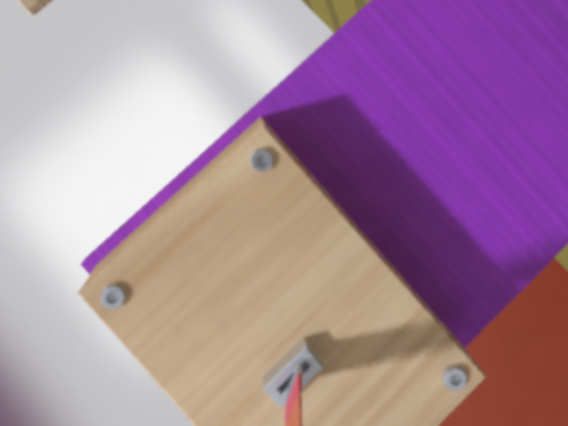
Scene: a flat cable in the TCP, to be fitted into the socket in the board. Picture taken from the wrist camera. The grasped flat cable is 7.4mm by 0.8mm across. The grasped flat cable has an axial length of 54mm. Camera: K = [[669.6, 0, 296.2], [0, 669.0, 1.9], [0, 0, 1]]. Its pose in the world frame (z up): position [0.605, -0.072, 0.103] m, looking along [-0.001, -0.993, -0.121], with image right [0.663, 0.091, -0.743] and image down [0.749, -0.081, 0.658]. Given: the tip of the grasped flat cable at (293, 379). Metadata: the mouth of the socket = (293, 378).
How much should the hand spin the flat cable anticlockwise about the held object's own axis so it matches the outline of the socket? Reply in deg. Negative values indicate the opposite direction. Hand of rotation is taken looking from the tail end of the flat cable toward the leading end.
-28

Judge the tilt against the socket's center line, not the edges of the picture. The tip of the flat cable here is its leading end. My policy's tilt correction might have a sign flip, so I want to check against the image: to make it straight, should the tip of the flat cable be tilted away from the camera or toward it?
The tip should be tilted away from the camera.

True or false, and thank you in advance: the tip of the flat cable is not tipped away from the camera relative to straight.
True

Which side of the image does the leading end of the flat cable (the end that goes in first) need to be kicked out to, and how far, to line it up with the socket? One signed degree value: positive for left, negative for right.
5°

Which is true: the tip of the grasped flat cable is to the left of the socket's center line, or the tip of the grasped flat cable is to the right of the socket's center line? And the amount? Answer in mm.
0.1 mm left

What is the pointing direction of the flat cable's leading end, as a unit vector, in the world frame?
[0.01, -0.99, -0.10]

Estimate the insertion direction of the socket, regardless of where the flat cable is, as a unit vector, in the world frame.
[0.00, -1.00, 0.00]
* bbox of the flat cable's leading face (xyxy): [285, 362, 301, 396]
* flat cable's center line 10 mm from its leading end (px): (293, 407)
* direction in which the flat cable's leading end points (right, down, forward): [-0.01, 0.02, 1.00]
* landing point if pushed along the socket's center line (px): (293, 378)
